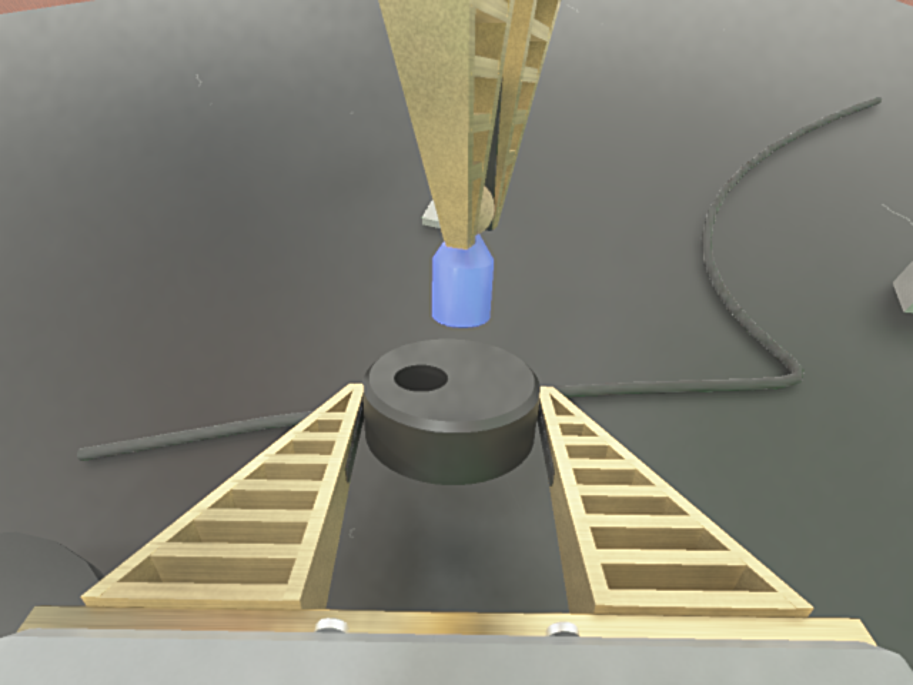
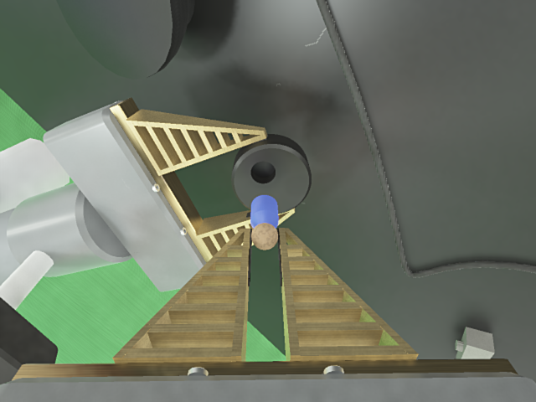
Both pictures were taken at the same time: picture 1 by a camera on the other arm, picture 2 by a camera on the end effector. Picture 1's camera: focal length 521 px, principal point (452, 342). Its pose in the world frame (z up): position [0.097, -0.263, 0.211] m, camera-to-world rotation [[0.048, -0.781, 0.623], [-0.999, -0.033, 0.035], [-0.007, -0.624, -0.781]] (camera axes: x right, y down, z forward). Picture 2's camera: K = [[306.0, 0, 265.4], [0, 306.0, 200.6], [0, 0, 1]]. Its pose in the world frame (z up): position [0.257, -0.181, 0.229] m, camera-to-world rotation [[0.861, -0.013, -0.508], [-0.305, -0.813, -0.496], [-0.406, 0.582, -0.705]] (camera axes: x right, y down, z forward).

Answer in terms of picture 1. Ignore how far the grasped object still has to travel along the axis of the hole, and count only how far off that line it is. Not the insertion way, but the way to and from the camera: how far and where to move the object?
2.9 mm farther from the camera

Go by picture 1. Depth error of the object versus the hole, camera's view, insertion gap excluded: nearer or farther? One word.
nearer

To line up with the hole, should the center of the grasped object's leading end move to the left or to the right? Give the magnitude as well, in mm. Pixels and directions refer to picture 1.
left, 9.2 mm

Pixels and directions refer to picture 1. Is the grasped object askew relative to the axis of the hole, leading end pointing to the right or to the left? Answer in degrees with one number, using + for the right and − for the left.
0
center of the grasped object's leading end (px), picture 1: (460, 316)
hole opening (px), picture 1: (421, 377)
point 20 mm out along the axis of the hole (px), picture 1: (421, 303)
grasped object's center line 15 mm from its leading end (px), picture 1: (463, 253)
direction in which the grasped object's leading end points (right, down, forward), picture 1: [-0.03, 0.90, 0.44]
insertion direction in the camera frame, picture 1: [-0.03, 0.90, 0.44]
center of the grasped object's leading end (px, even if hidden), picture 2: (264, 205)
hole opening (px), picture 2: (263, 172)
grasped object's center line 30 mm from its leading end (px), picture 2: (264, 244)
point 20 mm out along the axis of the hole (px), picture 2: (263, 191)
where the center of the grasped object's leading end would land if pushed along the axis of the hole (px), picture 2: (264, 188)
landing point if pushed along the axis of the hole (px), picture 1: (457, 384)

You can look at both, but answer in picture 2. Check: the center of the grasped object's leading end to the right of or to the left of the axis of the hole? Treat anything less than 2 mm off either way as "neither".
neither
